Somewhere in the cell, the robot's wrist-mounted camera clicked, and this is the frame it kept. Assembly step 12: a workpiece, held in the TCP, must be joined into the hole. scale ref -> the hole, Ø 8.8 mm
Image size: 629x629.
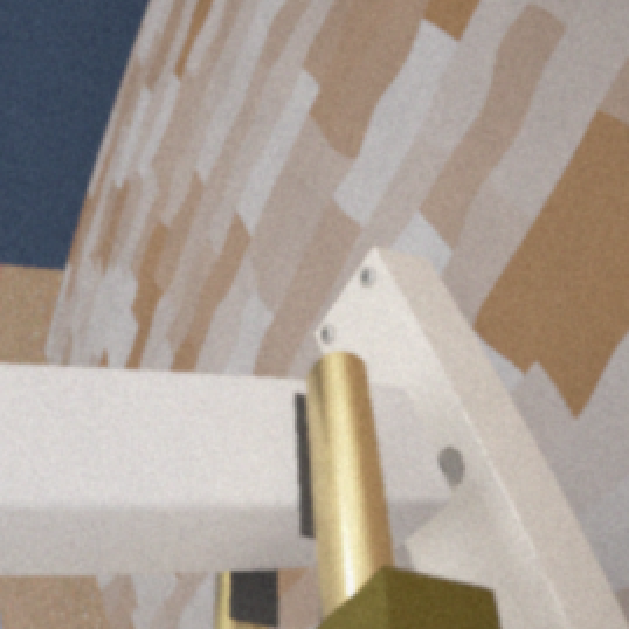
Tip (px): [432, 475]
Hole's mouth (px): [448, 467]
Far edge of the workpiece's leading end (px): [420, 475]
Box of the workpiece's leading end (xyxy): [420, 457, 445, 494]
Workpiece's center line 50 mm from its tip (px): [210, 476]
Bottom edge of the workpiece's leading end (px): [432, 494]
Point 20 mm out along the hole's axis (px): [376, 469]
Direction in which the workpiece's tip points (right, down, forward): [0.87, 0.04, 0.49]
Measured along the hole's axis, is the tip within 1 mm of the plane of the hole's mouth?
No
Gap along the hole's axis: 5.9 mm
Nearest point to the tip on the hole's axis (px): [428, 468]
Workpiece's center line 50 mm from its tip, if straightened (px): [211, 479]
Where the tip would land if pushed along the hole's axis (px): [452, 475]
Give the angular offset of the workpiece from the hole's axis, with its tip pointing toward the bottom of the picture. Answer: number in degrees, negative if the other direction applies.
1
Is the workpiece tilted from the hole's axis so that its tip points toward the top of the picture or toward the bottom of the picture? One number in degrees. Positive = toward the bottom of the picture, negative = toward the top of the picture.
1
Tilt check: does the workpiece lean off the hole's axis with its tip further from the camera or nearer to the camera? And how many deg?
0°
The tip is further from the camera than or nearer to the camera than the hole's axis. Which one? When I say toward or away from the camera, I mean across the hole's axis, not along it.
Nearer
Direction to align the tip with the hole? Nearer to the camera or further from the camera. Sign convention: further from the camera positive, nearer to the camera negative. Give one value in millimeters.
1.1
